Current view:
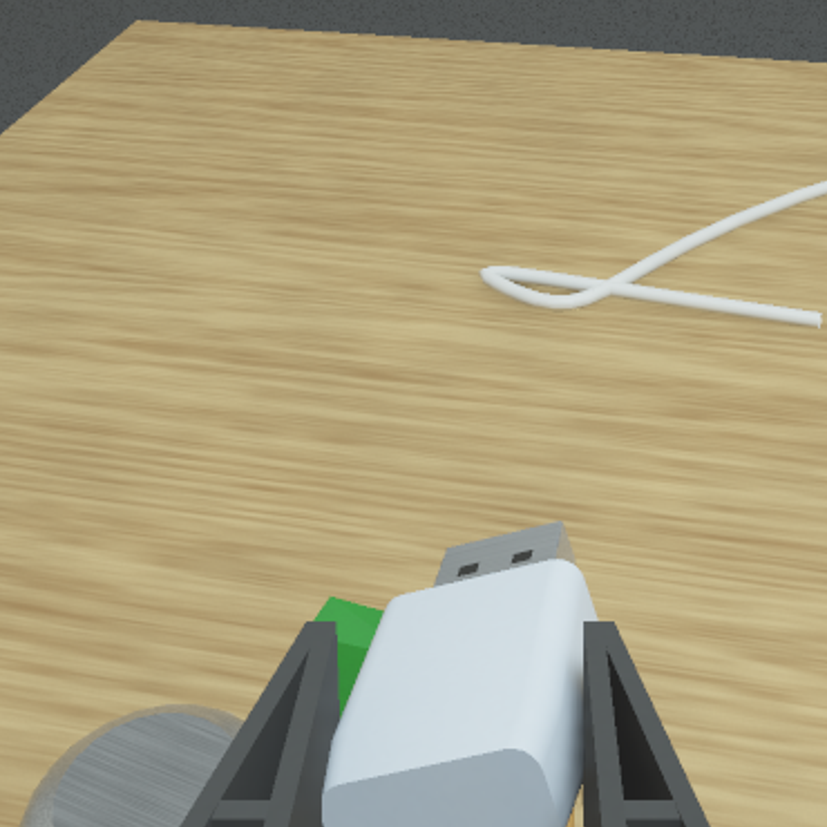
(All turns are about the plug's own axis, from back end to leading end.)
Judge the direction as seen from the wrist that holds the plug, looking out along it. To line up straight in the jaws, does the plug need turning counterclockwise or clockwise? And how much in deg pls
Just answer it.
Clockwise, 18 degrees
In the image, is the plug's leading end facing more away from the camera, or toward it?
Away
